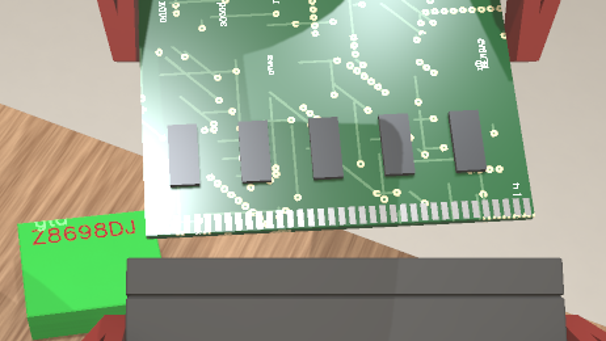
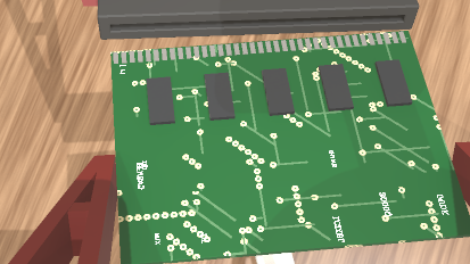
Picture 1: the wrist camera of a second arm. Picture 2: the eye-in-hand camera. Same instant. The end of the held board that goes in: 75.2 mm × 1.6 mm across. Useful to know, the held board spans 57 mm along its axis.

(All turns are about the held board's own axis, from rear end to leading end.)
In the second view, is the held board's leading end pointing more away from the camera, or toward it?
Away
